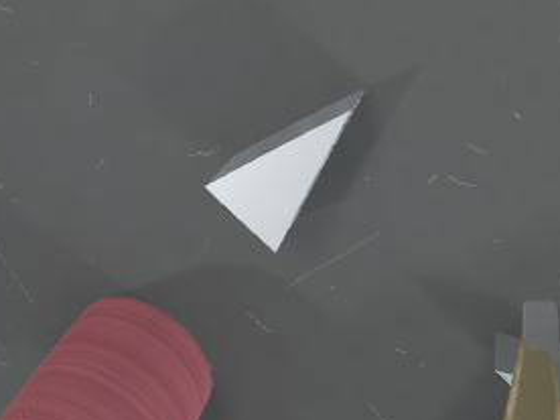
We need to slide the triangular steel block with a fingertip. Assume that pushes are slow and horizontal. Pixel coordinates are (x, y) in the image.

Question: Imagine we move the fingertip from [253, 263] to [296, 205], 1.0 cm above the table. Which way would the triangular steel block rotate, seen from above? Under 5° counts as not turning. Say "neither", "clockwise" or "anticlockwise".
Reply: anticlockwise

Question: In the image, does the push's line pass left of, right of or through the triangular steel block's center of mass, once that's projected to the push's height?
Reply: Right of it
